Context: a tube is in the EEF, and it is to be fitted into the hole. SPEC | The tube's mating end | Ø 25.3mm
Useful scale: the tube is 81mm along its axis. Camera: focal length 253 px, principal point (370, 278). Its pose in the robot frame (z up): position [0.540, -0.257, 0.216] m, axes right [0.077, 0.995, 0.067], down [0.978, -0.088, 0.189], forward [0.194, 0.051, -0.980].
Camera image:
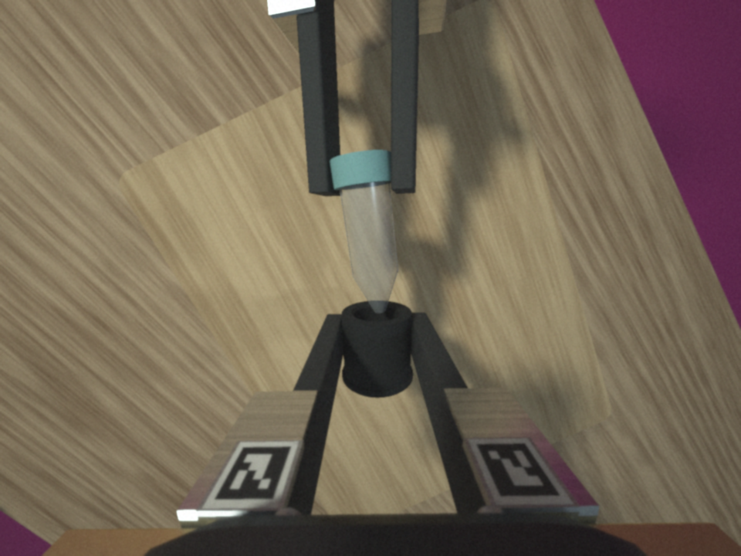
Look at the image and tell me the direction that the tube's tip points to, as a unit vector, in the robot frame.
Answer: [1.00, 0.05, -0.07]
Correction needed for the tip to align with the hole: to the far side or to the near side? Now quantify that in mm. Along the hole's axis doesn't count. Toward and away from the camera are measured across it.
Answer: 0 mm
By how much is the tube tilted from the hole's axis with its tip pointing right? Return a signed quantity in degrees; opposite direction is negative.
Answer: 6
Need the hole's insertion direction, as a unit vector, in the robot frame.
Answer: [1.00, -0.06, -0.04]
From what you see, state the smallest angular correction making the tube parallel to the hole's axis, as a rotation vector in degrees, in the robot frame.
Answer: [0, -2, -6]
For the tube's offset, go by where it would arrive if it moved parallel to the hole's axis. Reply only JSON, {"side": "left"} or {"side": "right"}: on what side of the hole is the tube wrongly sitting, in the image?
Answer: {"side": "right"}
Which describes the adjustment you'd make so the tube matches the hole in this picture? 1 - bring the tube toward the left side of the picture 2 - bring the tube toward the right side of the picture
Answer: 1
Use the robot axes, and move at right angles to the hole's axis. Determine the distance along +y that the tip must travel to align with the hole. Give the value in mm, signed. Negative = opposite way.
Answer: -2
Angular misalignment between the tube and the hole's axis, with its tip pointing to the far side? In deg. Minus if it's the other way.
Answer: 2
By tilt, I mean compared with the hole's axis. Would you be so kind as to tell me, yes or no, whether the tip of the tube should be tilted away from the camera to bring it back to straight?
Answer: No
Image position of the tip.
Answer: (380, 310)
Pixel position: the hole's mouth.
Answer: (376, 311)
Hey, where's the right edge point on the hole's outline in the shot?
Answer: (399, 311)
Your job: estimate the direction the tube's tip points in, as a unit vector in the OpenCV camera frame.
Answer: [0.13, 0.96, 0.27]
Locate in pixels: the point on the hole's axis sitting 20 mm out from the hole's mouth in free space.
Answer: (376, 277)
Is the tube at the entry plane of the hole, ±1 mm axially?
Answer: Yes
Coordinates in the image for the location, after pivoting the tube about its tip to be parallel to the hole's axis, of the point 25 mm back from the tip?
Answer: (379, 268)
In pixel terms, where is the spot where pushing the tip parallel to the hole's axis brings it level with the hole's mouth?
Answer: (380, 311)
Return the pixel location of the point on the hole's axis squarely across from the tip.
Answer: (376, 310)
